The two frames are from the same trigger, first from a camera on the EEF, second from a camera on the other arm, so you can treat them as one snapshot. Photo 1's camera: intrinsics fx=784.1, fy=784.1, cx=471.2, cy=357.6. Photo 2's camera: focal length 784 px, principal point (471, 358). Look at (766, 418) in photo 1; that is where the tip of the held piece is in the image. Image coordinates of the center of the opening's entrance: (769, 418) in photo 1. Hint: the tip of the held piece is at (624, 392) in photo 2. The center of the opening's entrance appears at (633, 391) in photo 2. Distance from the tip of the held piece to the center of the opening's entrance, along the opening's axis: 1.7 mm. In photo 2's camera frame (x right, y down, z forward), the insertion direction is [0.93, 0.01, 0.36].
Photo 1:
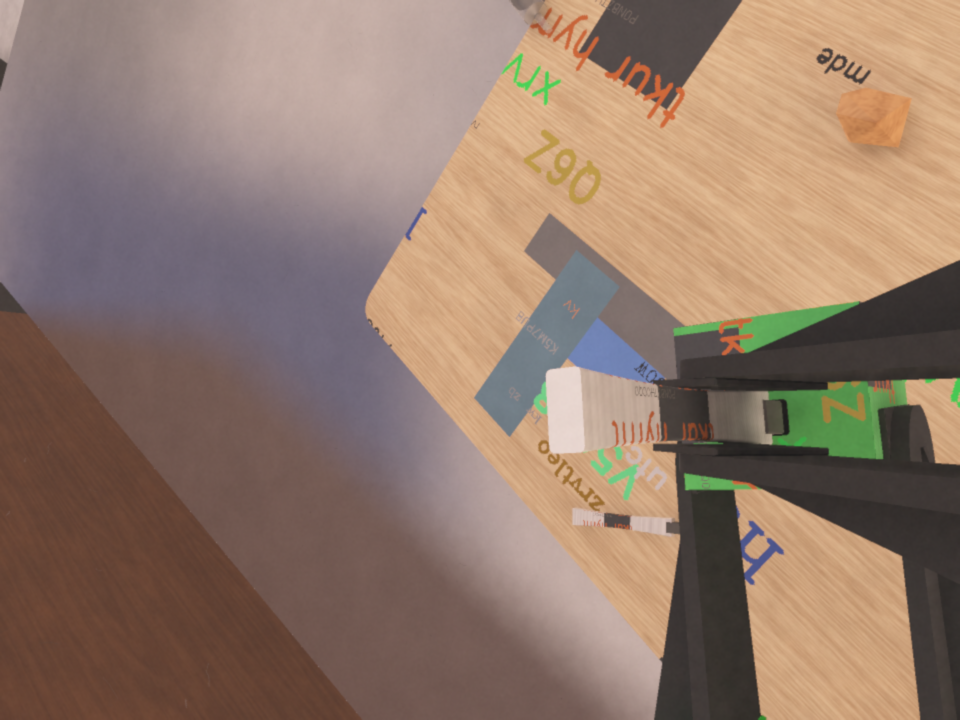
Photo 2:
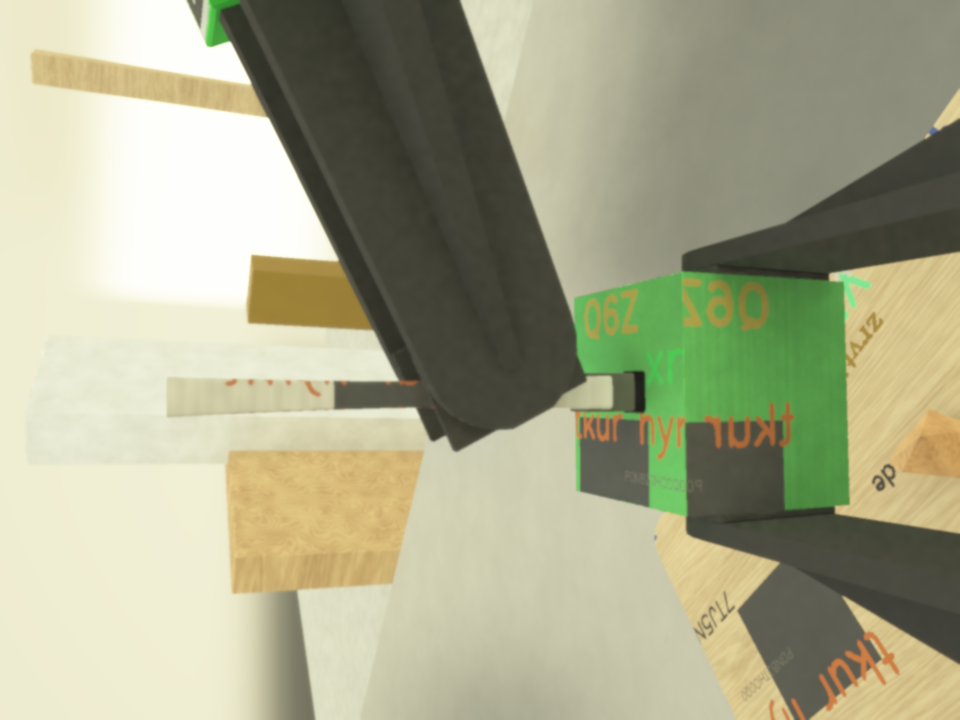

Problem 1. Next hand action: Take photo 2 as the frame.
It's lined up and straight, so slide it straight in.
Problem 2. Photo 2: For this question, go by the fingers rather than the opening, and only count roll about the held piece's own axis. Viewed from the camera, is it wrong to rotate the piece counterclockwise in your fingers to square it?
Yes
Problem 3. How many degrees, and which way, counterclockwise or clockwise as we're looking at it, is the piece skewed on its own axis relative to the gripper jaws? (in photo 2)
5 degrees counterclockwise
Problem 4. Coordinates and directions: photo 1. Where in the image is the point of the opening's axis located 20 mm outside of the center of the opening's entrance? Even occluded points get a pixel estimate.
(729, 417)
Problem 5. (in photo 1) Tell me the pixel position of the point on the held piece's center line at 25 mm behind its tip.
(713, 416)
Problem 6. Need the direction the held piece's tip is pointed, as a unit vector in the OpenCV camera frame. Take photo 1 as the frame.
[0.64, 0.07, 0.76]
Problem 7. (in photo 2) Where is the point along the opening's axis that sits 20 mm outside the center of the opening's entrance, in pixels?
(522, 392)
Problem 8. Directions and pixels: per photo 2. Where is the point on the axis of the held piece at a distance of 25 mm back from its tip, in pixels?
(481, 393)
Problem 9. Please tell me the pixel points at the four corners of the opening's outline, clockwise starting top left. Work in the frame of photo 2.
(622, 372), (644, 371), (645, 412), (623, 411)
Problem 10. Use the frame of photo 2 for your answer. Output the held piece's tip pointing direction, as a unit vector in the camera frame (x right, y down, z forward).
[0.94, 0.01, 0.35]
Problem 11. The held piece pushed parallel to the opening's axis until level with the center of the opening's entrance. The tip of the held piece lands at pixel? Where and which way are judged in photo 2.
(633, 392)
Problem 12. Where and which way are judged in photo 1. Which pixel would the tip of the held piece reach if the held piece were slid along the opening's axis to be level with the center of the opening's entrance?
(769, 418)
